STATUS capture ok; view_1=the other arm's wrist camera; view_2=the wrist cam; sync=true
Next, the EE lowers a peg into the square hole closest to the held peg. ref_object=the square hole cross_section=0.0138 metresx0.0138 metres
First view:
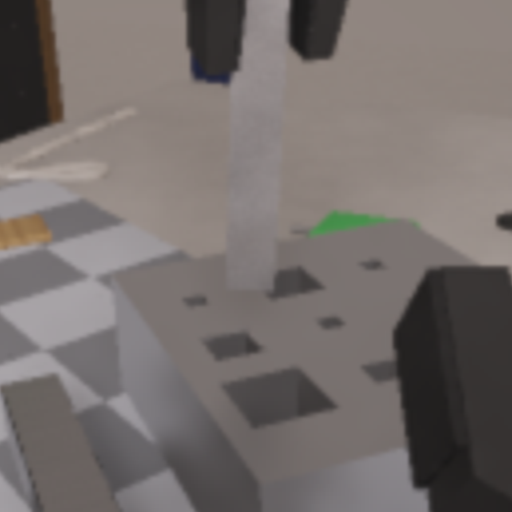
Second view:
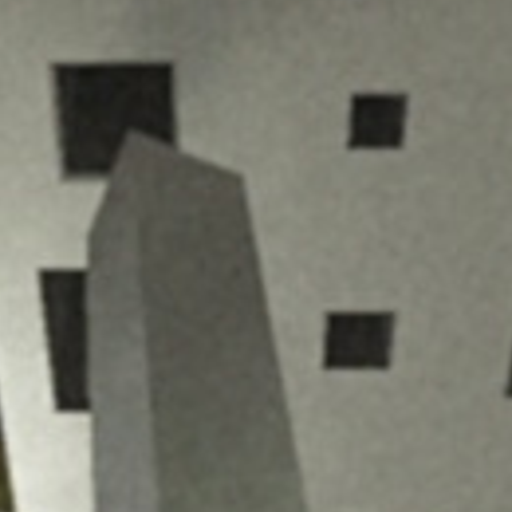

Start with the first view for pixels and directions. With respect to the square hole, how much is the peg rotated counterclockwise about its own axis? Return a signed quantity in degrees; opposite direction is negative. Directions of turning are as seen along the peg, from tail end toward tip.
-25
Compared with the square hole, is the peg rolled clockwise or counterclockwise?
clockwise
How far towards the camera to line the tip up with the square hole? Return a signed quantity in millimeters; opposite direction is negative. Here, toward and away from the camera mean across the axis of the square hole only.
+2.0
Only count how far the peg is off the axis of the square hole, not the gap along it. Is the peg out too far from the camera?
Yes
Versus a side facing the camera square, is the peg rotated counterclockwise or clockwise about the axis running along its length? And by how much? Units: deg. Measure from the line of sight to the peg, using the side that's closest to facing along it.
Unclear from this view: probably between 33 deg clockwise and 6 deg counterclockwise. A closer look or another angle would help.
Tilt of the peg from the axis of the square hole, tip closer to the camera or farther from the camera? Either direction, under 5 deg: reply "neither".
neither
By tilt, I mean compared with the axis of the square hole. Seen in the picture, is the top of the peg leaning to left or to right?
right
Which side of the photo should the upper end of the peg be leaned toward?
The left.
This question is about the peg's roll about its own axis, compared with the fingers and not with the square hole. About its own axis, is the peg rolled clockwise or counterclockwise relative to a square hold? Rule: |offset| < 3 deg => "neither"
clockwise
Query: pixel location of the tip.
[250, 281]
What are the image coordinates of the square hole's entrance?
[232, 344]
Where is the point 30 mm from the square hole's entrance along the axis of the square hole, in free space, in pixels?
[229, 247]
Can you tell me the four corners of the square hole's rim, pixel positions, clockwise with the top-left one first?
[201, 338], [245, 329], [264, 349], [218, 359]
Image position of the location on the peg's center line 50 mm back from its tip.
[257, 100]
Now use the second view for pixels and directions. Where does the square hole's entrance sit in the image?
[116, 123]
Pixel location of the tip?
[163, 206]
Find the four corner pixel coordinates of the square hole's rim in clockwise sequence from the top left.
[53, 66], [172, 65], [176, 177], [64, 177]
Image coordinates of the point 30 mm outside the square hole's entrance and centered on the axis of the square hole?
[105, 260]
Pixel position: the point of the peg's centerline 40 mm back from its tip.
[186, 427]
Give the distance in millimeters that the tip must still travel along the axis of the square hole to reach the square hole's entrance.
18.8 mm
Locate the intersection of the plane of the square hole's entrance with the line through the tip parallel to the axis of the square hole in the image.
[165, 124]
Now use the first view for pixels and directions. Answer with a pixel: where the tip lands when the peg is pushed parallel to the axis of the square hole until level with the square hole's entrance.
[251, 340]
